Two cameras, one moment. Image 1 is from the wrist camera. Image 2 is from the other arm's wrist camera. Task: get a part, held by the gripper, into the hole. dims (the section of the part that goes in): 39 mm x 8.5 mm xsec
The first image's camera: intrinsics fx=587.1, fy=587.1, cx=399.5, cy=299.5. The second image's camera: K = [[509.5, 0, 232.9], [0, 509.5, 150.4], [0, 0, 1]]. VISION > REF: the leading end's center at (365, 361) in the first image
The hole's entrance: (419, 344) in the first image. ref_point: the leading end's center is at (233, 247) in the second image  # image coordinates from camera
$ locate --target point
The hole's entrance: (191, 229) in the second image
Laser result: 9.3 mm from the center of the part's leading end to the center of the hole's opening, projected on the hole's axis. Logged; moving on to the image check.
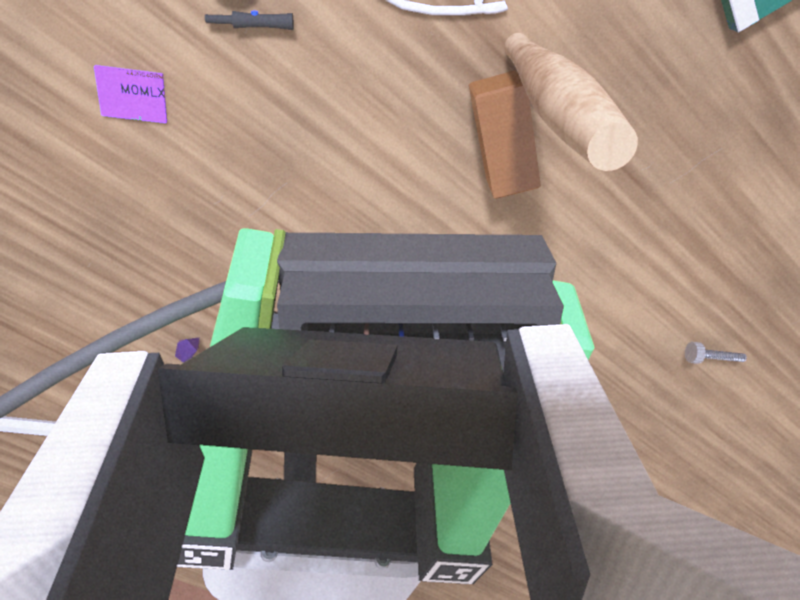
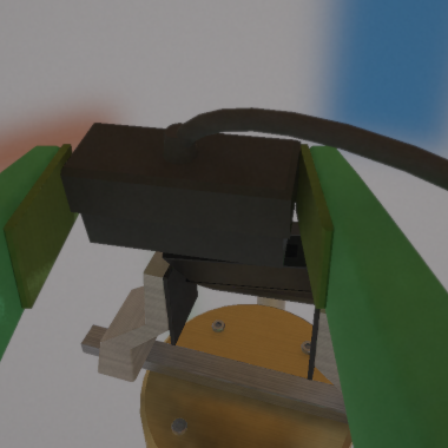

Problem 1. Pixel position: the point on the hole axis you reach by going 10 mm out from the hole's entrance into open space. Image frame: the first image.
(423, 384)
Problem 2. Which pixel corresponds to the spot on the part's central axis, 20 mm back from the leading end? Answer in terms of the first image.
(337, 408)
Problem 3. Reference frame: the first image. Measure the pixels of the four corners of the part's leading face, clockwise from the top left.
(240, 326), (497, 341), (493, 397), (240, 379)
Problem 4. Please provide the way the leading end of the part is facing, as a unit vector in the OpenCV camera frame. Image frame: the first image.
[0.10, -0.18, 0.98]
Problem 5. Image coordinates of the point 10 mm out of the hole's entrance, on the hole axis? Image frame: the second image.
(195, 256)
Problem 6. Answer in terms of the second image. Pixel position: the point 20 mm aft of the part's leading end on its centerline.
(251, 270)
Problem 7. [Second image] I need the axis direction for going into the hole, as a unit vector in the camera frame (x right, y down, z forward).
[-0.05, -0.78, -0.62]
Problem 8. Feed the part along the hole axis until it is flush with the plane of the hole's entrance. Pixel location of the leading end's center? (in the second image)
(231, 222)
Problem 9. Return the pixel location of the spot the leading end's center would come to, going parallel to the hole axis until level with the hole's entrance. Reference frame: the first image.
(366, 325)
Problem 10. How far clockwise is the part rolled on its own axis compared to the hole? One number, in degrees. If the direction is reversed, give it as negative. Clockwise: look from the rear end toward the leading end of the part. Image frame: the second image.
0
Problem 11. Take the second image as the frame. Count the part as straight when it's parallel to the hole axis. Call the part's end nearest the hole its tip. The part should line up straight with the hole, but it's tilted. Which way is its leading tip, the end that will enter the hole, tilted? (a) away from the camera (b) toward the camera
b
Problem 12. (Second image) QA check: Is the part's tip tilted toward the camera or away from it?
The tip is tilted 19° toward the camera.
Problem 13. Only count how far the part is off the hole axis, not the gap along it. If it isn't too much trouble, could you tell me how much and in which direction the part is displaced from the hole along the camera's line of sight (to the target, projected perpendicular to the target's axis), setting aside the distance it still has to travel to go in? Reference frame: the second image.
0.9 mm away from the camera
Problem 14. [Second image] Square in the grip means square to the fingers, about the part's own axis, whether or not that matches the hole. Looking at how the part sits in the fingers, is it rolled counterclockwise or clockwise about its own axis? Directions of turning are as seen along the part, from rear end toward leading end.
clockwise
